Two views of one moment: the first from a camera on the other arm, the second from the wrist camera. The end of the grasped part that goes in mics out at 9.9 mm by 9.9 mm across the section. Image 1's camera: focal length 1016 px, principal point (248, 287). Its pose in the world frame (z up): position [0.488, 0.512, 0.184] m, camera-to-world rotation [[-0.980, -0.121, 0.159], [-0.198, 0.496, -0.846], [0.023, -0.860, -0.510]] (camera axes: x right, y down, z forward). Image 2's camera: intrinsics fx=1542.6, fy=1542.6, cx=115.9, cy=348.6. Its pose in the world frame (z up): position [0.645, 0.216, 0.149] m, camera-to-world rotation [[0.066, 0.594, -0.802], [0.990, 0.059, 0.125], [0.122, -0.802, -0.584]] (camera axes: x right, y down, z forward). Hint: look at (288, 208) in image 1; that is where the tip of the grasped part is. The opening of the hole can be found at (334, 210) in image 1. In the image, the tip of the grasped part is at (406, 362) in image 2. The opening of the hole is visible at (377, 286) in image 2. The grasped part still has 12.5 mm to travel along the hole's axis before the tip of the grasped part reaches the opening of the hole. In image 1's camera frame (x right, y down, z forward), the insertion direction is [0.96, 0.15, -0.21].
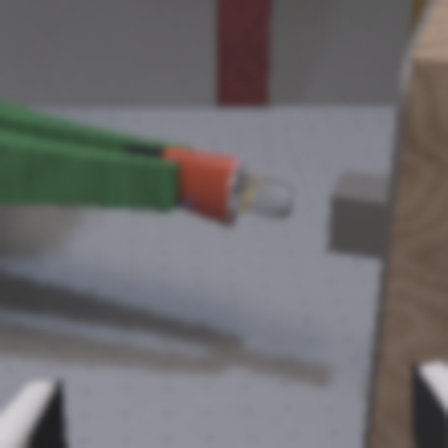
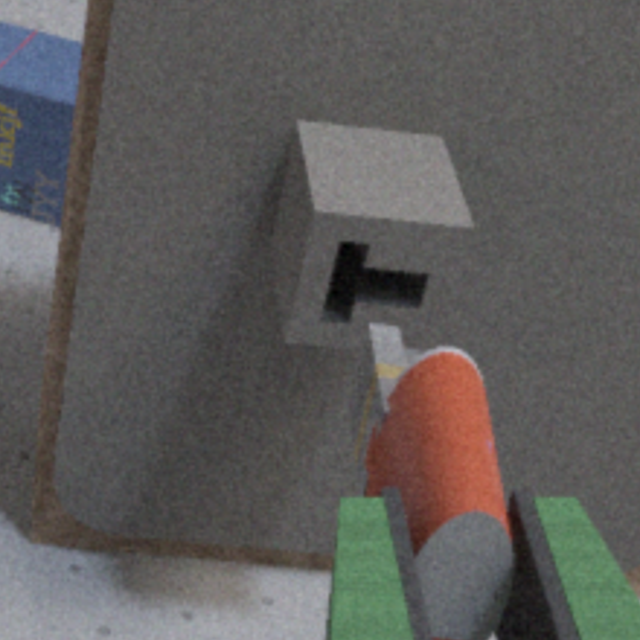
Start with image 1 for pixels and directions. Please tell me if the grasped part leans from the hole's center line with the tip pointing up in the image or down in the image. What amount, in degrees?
6.7 deg down
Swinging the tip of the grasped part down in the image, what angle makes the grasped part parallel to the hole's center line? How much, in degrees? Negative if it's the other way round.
-6.7
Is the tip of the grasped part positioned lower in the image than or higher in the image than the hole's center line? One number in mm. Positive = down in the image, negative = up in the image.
+1.1
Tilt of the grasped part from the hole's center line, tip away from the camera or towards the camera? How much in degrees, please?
1.1 deg towards
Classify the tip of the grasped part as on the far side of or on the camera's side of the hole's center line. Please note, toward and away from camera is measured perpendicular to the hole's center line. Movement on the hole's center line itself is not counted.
camera's side
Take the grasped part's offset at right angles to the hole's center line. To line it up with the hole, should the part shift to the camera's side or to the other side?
the other side
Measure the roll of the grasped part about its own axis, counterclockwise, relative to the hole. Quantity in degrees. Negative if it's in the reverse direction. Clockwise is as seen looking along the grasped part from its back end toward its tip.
0.0
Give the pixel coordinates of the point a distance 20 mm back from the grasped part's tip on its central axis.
(220, 190)
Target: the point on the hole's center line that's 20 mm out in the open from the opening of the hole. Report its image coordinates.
(263, 200)
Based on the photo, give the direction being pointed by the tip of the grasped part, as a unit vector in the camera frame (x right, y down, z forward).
[0.94, 0.27, -0.22]
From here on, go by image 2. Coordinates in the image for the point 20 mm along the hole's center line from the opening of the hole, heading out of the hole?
(405, 403)
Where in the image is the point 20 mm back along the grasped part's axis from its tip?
(430, 477)
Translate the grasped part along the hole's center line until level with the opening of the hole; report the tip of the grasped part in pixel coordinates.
(388, 292)
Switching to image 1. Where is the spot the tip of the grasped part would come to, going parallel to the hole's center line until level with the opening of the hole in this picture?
(333, 214)
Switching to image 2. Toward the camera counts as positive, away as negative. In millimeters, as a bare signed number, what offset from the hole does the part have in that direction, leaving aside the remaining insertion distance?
-1.1
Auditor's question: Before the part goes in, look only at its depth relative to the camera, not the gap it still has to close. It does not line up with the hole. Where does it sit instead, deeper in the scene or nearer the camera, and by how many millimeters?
Deeper in the scene, 1.1 mm
